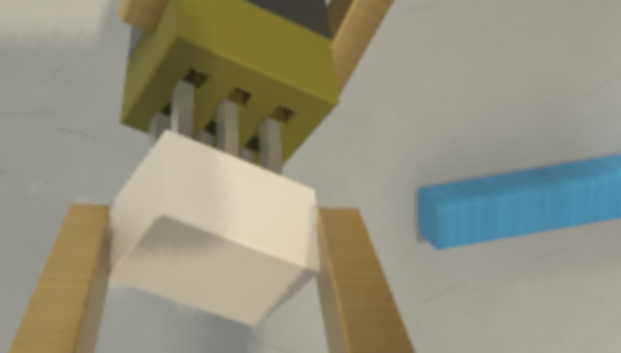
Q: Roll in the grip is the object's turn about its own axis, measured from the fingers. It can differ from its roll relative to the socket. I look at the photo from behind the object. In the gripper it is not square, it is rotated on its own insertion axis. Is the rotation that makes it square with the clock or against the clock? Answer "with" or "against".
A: against
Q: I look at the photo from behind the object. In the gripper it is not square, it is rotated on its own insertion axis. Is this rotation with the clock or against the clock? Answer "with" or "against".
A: with
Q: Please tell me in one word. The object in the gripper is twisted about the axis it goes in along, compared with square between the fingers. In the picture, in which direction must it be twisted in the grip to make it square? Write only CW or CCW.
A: CCW
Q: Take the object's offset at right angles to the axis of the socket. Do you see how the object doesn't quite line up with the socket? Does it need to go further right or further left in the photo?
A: It needs to go further right.
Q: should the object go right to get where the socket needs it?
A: yes
